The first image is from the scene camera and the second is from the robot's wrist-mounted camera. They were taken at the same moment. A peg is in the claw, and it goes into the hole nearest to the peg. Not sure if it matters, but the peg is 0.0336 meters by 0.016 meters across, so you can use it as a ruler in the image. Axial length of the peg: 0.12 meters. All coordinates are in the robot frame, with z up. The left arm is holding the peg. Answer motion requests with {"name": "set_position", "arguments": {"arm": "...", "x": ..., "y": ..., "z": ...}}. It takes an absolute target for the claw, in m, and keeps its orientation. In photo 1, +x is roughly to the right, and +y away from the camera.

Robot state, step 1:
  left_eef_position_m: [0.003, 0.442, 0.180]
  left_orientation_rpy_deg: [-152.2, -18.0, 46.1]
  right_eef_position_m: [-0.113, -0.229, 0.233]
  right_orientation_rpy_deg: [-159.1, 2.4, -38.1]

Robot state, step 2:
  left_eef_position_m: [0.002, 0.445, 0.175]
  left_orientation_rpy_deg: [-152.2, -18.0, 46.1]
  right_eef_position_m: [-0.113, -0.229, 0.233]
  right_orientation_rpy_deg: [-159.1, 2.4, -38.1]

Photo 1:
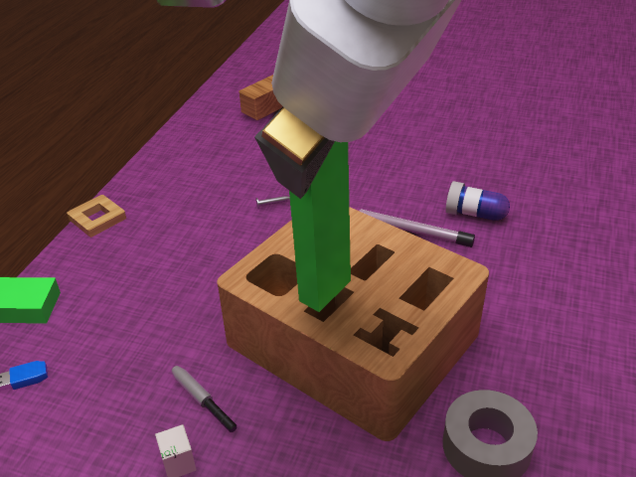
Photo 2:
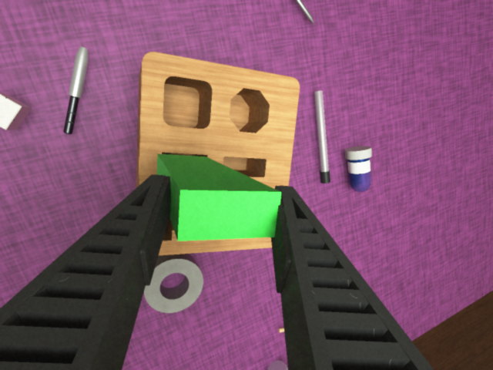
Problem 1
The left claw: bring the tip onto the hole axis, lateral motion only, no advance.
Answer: {"name": "set_position", "arguments": {"arm": "left", "x": 0.005, "y": 0.448, "z": 0.175}}

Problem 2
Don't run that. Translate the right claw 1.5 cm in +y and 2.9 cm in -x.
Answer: {"name": "set_position", "arguments": {"arm": "right", "x": -0.142, "y": -0.214, "z": 0.233}}
